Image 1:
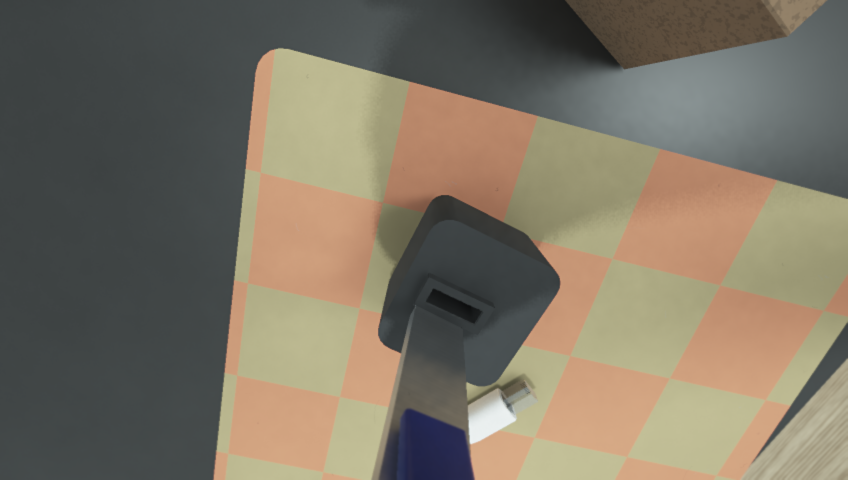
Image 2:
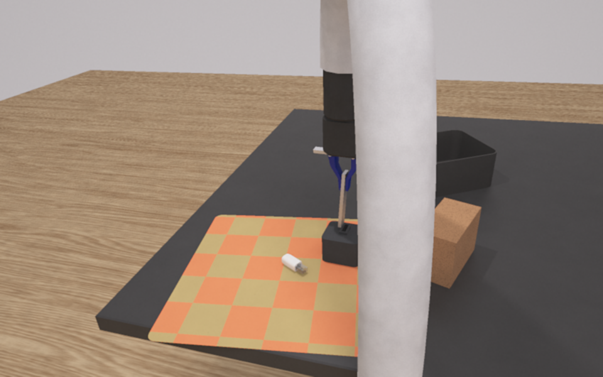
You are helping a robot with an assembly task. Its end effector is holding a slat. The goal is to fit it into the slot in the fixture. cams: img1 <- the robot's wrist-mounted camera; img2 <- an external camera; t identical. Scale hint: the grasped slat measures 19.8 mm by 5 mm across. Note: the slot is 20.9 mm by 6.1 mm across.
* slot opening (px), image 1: (454, 307)
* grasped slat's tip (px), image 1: (436, 322)
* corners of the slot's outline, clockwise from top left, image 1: (433, 288), (482, 311), (474, 324), (425, 302)
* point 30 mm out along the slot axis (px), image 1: (460, 354)
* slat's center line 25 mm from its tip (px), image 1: (433, 357)
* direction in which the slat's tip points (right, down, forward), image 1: [0.07, -0.24, 0.97]
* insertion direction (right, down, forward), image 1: [0.01, -0.32, 0.95]
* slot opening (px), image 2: (345, 227)
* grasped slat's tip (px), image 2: (341, 224)
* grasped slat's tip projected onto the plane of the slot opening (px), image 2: (341, 225)
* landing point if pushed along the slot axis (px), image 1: (436, 319)
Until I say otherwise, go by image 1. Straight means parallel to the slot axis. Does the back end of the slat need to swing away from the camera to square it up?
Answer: Yes
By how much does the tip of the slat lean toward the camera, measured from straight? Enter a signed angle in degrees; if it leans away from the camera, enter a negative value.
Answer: -5.1°
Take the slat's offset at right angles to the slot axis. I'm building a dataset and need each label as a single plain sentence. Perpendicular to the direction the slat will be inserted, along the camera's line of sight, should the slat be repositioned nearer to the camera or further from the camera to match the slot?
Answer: It should be repositioned nearer to the camera.
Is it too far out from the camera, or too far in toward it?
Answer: Too far out from the camera, 4.7 mm.
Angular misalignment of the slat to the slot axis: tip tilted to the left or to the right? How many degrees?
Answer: 2.8° right
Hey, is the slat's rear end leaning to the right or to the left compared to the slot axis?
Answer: left
